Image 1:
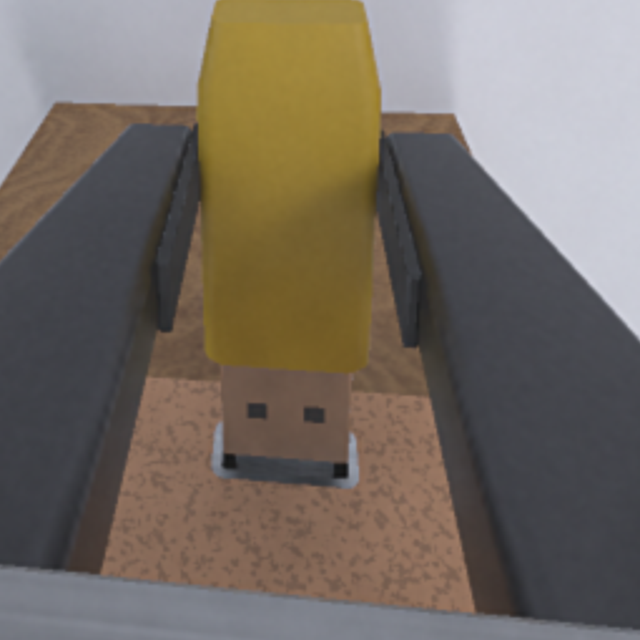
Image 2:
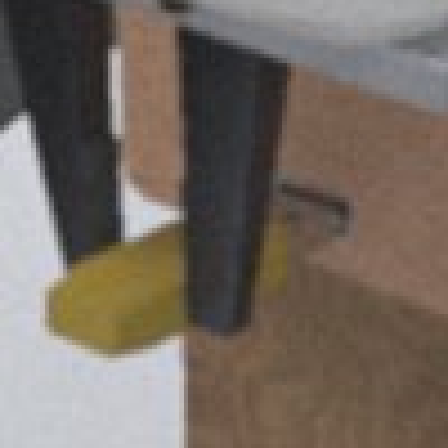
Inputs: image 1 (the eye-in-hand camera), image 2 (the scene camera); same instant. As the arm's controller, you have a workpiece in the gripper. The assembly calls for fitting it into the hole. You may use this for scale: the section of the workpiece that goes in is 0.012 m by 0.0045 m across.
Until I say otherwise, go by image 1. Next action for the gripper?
It's lined up and straight, so slide it straight in.
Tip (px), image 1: x=285, y=439
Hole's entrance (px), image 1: x=284, y=452
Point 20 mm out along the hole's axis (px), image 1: x=286, y=282
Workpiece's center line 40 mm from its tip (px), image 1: x=288, y=61
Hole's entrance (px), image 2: x=311, y=209
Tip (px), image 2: x=303, y=213
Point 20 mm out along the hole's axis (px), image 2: x=216, y=256
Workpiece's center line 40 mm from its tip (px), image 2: x=104, y=312
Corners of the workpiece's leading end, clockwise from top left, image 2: x=270, y=185, x=338, y=210, x=337, y=241, x=270, y=215
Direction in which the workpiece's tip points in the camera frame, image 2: [0.59, -0.44, 0.68]
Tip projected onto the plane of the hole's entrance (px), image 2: x=311, y=209
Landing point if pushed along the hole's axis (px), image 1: x=285, y=452
